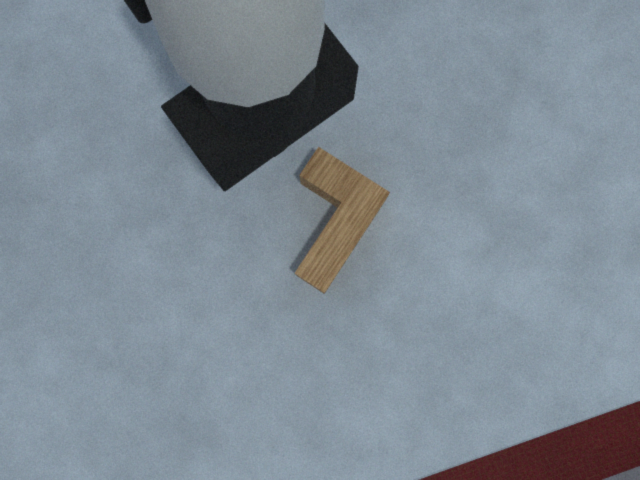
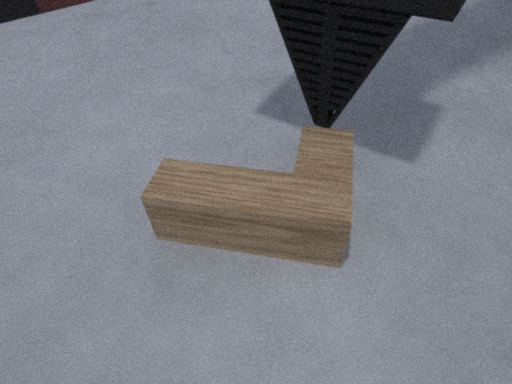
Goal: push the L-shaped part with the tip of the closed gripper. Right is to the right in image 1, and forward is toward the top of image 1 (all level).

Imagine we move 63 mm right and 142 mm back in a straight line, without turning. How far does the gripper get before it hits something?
About 25 mm
